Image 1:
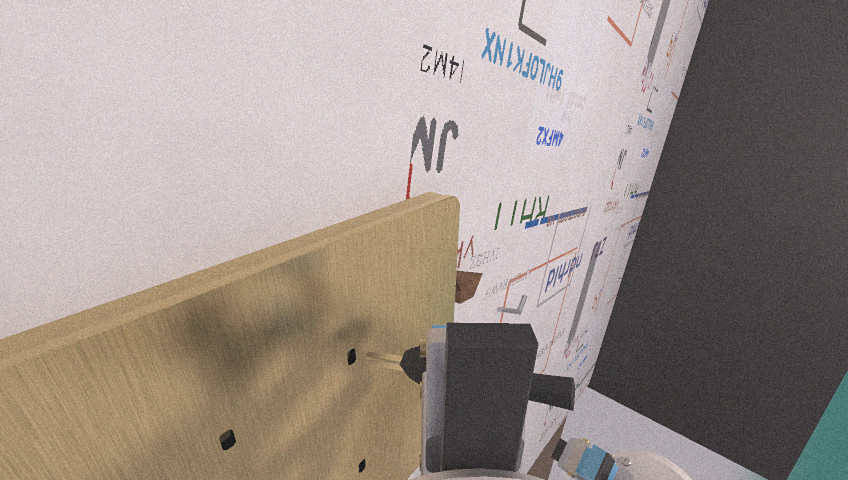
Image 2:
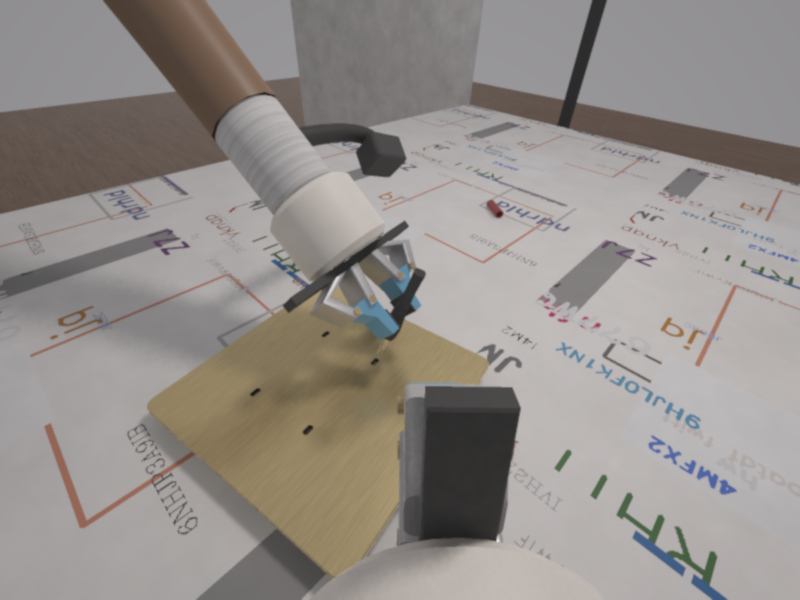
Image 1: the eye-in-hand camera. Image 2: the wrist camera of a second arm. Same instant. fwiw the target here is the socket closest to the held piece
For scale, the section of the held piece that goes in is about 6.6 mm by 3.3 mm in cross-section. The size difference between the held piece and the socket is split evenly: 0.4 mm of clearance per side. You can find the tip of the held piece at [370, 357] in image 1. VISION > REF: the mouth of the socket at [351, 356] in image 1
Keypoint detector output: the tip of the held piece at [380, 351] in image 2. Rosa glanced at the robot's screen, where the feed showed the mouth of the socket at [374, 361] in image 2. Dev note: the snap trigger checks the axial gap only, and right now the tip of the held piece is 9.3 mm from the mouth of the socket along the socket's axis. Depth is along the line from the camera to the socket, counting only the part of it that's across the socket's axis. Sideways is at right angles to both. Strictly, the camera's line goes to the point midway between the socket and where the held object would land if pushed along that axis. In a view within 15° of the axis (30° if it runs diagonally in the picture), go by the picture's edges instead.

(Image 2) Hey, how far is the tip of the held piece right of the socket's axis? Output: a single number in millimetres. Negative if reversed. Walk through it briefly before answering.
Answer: Tip at [380, 351], socket at [374, 361]
Gap along the axis ≈ 9.3 mm
Pushed straight in, it lands at [380, 359]
Its miss has a component of 5.2 px right
Scale that way ≈ 1.35 px/mm
Offset = 5.2 / 1.35 = 3.9 mm
So: +3.9
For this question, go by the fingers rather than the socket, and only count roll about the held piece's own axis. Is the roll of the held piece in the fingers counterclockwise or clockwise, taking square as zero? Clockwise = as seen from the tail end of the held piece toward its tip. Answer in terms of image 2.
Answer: counterclockwise
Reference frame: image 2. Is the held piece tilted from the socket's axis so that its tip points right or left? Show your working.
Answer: Tip at [380, 351]
50 mm back along its center line: [405, 300]
If it were straight, that would be at [380, 298]
The difference has a component of 25.7 px right
At about 1.53 px/mm, that's 25.7 / 1.53 = 16.8 mm
Its tail end leans asin(16.8 / 50) = 20° that way, so its tip points left
So: left
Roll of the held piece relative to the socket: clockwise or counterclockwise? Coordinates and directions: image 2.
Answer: counterclockwise
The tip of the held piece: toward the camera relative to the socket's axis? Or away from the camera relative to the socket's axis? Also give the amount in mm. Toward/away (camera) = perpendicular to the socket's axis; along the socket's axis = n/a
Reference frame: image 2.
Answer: away, 1.7 mm
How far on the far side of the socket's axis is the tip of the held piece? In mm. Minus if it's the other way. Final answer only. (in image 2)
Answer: +1.7
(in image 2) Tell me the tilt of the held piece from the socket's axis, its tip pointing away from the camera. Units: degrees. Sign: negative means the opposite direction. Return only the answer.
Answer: -1
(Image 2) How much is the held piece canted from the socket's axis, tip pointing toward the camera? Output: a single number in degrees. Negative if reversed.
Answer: +1
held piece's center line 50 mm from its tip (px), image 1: [494, 380]
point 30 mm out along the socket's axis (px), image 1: [405, 396]
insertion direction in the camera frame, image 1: [-0.75, -0.28, 0.59]
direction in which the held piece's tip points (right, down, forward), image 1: [-0.88, 0.01, 0.47]
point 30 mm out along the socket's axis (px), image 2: [374, 332]
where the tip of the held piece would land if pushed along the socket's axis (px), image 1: [355, 347]
